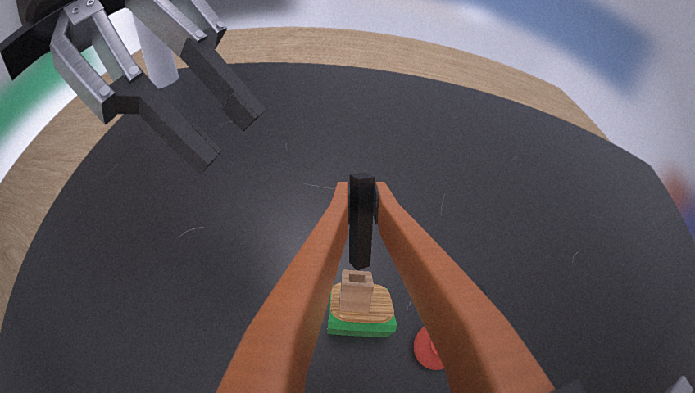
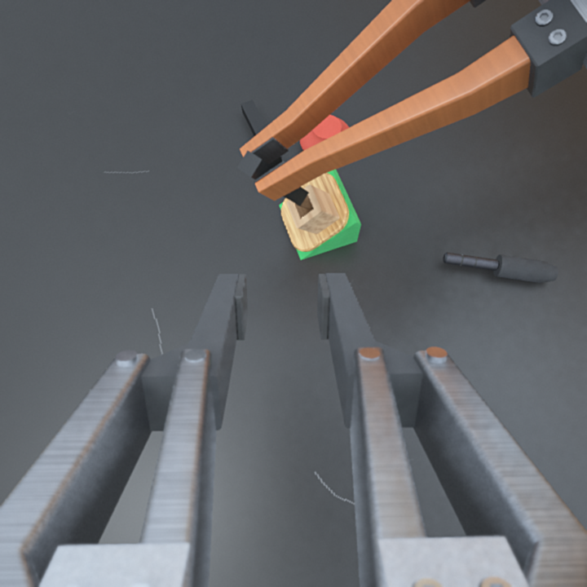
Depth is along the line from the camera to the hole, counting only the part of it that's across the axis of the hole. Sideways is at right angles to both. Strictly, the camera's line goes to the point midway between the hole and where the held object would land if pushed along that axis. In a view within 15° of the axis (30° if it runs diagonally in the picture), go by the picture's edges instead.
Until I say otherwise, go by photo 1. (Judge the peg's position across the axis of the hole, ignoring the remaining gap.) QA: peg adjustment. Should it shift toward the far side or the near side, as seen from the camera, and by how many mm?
Far side, 5.8 mm
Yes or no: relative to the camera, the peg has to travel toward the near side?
No
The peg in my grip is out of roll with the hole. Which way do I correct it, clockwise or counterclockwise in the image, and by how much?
Clockwise, by 28°.
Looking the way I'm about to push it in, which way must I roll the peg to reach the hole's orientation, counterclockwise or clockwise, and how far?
Clockwise, 28°.
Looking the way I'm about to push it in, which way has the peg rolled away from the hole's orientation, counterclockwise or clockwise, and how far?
Counterclockwise, 28°.
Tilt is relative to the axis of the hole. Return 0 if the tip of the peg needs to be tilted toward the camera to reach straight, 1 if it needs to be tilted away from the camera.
0
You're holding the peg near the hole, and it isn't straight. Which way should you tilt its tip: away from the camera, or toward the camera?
toward
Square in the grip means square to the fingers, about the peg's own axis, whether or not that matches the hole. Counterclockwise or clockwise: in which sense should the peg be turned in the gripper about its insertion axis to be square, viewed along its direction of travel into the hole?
Clockwise
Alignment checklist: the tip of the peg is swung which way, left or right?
right
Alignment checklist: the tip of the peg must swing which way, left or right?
left
